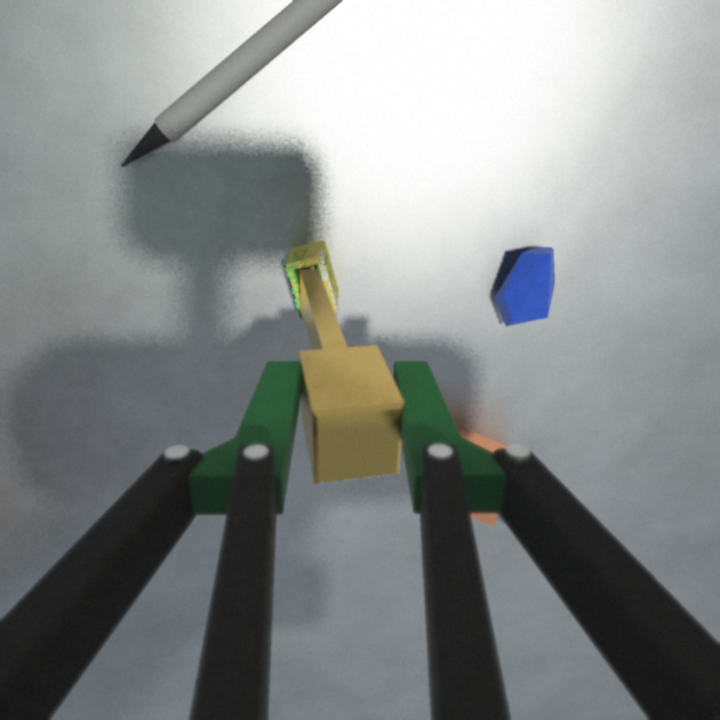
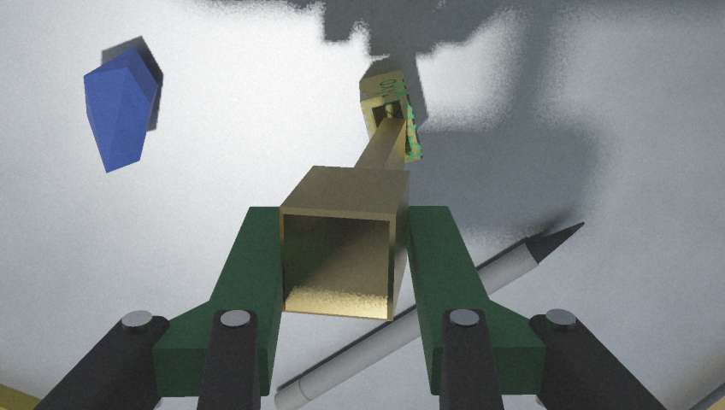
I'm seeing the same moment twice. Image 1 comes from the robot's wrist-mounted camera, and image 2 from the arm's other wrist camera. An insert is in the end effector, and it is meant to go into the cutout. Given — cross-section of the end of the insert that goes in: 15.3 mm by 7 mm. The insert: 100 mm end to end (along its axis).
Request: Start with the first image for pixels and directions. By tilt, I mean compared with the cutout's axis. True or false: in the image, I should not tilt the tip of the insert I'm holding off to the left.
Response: True
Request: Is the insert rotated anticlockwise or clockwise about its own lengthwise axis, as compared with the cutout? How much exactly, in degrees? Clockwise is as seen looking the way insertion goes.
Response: Clockwise, 14.5 deg
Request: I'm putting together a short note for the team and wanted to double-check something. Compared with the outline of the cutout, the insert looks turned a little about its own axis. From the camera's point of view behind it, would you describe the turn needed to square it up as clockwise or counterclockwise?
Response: Counterclockwise
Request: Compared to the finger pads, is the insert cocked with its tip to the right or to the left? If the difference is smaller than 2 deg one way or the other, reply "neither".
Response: Left
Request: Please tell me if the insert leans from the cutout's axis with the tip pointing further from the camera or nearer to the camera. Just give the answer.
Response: Nearer
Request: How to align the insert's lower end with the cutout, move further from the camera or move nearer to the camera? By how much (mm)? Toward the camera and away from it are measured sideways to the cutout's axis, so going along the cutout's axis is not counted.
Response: Further, 1.8 mm
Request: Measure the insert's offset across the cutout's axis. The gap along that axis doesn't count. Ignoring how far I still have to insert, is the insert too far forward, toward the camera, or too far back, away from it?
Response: It's too far forward.
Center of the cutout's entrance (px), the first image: (311, 288)
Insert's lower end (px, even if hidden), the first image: (309, 287)
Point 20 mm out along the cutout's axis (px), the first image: (308, 305)
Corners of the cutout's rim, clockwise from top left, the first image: (294, 270), (316, 265), (328, 306), (306, 311)
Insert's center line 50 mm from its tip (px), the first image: (328, 348)
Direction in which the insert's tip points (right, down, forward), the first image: [-0.19, -0.48, 0.85]
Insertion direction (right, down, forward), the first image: [-0.02, -0.41, 0.91]
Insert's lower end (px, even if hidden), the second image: (394, 141)
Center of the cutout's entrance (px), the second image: (391, 130)
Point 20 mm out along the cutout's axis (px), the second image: (395, 151)
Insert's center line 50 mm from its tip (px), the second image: (372, 187)
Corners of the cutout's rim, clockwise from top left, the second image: (371, 108), (399, 101), (411, 152), (384, 158)
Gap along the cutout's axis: 4.8 mm
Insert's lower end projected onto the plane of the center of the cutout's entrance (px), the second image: (393, 136)
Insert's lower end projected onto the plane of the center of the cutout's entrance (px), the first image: (309, 283)
